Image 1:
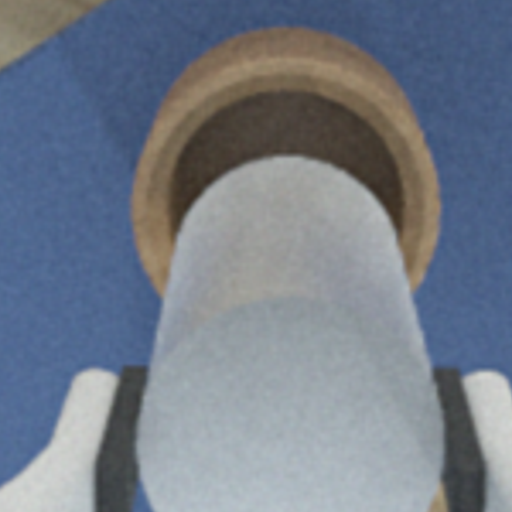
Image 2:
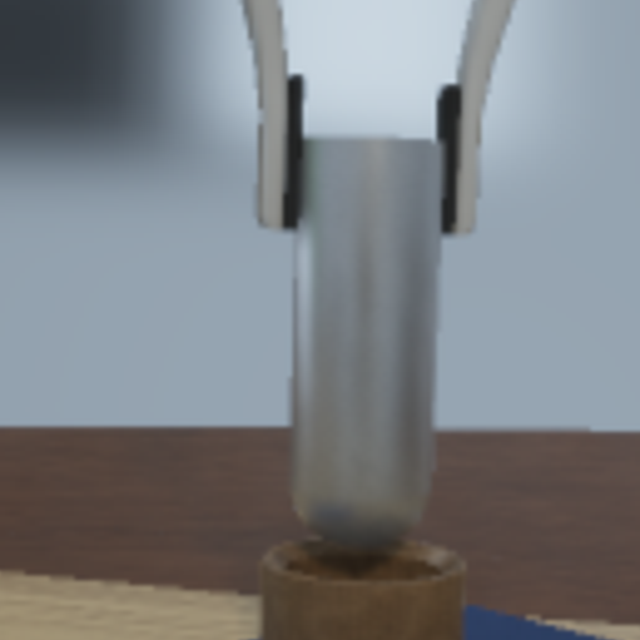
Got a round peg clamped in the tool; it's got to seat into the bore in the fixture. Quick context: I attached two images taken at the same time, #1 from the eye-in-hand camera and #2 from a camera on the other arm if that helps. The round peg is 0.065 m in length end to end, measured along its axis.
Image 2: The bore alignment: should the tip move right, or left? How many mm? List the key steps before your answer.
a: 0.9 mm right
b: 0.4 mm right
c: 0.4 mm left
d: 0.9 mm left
Tip at (359, 548), bore at (364, 558)
Gap along the axis ≈ 0.9 mm
Pushed straight in, it lands at (359, 554)
Its miss has a component of 5.6 px left
Scale that way ≈ 6.26 px/mm
Offset = 5.6 / 6.26 = 0.9 mm
Answer: a

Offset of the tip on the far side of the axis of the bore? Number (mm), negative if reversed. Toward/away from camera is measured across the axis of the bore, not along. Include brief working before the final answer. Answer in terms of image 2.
Image 2: tip at (359, 548), bore at (364, 558)
Image 1: tip at (286, 245), bore at (285, 212)
Let g be the gap along the axis, d the offset away from image 2's camera, and s the offset to the right in image 2
s ≈ -0.9 mm
In image 2 it looks 1.6 mm out along the axis: 0.97 g + 0.23 d = 1.6
In image 1 it looks 3.5 mm out along the axis: 0.21 g + 0.95 d - 0.24 s = 3.5
Solving: g = 0.9 mm, d = 3.3 mm
Answer: 3.3
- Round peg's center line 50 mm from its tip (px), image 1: (289, 386)
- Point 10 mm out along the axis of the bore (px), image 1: (285, 233)
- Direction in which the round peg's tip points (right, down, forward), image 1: [-0.01, -0.26, 0.96]
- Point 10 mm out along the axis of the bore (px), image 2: (366, 496)
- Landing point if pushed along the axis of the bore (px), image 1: (286, 243)
